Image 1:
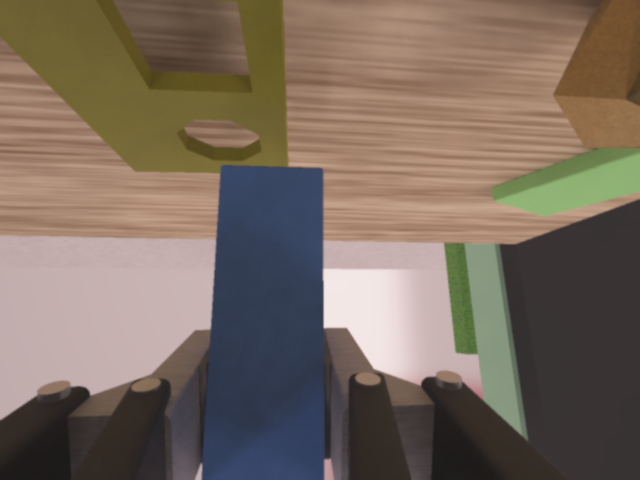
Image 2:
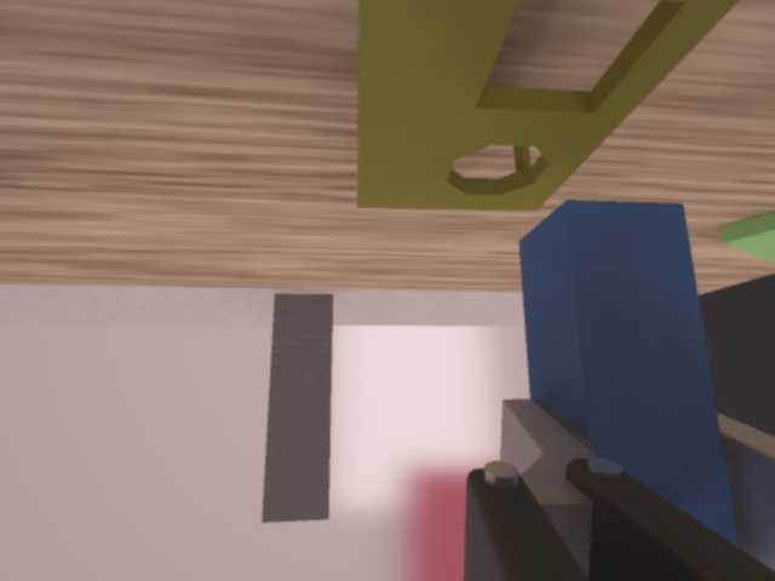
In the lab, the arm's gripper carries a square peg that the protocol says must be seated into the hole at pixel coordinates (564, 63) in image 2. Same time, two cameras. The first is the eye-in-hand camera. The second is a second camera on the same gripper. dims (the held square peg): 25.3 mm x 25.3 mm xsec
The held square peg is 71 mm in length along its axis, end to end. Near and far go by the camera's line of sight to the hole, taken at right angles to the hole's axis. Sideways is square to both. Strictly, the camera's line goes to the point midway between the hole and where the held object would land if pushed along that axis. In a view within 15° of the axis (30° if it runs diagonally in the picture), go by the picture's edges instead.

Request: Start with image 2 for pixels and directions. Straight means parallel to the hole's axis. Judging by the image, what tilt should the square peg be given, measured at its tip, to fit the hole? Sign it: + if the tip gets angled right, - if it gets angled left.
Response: -2°
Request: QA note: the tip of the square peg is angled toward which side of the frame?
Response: Right
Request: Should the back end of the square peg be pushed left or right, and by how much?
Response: Right, 2°
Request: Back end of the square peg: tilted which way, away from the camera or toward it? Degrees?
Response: Away from the camera, 2°
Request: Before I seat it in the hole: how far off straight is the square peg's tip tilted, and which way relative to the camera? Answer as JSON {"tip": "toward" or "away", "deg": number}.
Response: {"tip": "toward", "deg": 2}
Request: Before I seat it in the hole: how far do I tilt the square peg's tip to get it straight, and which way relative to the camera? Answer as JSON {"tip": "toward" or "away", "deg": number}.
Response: {"tip": "away", "deg": 2}
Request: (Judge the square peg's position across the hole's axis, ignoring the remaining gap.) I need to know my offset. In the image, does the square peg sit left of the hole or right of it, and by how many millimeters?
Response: Right of it, 0.7 mm
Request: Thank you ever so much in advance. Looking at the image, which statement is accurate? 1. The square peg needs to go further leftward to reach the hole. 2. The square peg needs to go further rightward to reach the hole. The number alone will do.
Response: 1
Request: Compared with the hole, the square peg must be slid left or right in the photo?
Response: Left
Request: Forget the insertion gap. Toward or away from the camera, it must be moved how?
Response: Toward the camera
